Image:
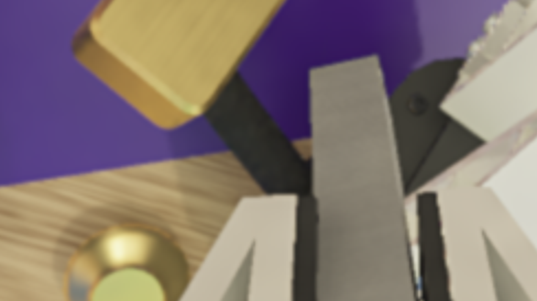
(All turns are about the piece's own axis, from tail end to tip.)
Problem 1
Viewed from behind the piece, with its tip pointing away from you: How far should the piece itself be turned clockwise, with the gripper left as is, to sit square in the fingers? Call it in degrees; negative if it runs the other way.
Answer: +9.4
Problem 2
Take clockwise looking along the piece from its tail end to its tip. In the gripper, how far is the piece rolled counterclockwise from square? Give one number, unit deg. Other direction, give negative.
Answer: +9.4
